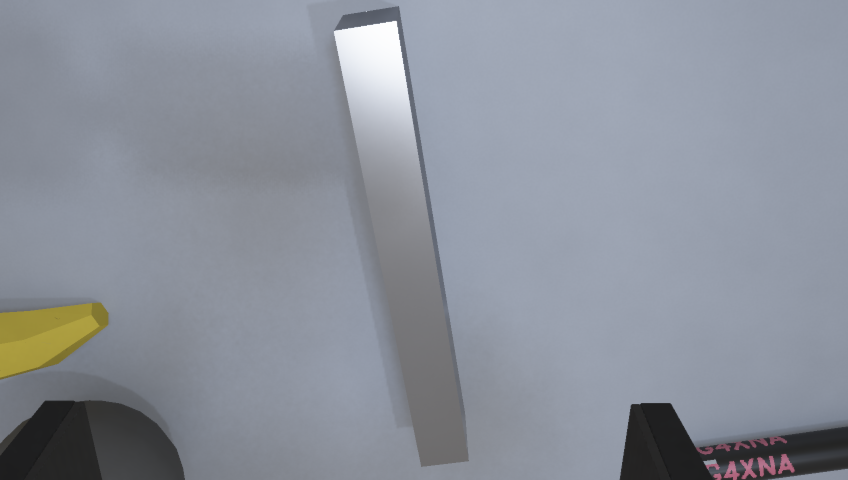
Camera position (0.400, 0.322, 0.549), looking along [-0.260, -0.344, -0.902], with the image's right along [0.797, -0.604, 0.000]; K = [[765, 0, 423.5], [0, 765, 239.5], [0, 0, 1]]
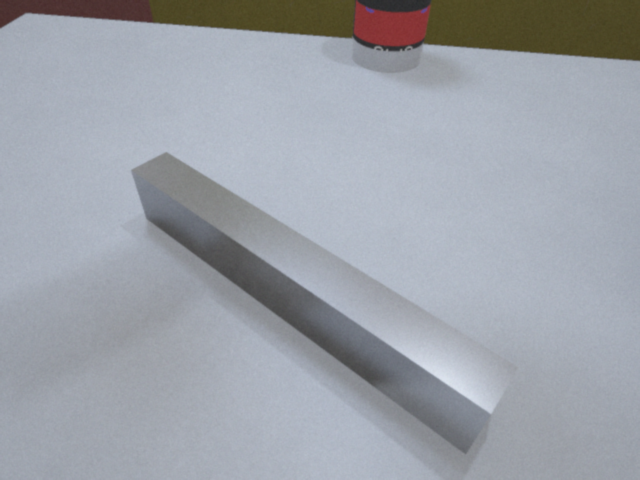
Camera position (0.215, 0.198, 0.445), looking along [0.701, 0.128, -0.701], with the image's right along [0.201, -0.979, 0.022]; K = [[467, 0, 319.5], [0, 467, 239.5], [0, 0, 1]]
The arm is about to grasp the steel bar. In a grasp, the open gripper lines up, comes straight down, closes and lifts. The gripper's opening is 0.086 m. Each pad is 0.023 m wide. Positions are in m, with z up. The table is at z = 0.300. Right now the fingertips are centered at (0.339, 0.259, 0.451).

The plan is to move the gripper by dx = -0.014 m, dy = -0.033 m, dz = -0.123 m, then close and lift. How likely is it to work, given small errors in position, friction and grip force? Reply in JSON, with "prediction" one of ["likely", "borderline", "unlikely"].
{"prediction": "borderline"}
